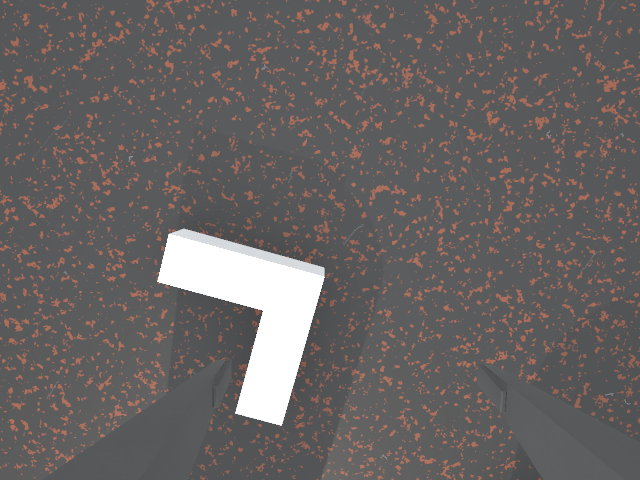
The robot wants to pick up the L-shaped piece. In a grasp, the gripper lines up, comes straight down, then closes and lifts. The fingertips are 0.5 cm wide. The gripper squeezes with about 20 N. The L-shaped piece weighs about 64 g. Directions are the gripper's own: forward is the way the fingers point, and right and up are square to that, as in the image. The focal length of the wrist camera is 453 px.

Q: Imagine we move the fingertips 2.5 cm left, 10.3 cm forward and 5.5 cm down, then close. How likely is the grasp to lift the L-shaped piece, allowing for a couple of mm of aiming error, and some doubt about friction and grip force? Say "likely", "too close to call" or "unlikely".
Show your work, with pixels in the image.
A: Open fingertips: [222, 388] and [352, 390]
Their height above the table: 1.1 cm
Way in: clear.
The fingers overlap it by 1.2 cm from their tips.
Width at the pads: 2.3 cm
Once gripped, the pads press on it about 5° from head-on.
Weight: about 64 g
Center of mass: [257, 310], 4.2 cm horizontally from the middle of where it's gripped
The pads can hold that.
Answer: likely

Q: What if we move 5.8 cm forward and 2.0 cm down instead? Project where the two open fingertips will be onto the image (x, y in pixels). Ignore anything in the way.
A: [259, 356] and [425, 359]

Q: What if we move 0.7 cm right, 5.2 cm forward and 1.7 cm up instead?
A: [275, 269] and [451, 272]

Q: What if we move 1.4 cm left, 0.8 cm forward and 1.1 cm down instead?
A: [188, 392] and [416, 396]

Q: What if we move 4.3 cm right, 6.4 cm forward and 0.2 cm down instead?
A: [366, 311] and [528, 314]

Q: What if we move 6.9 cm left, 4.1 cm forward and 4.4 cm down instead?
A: [71, 432] and [249, 435]
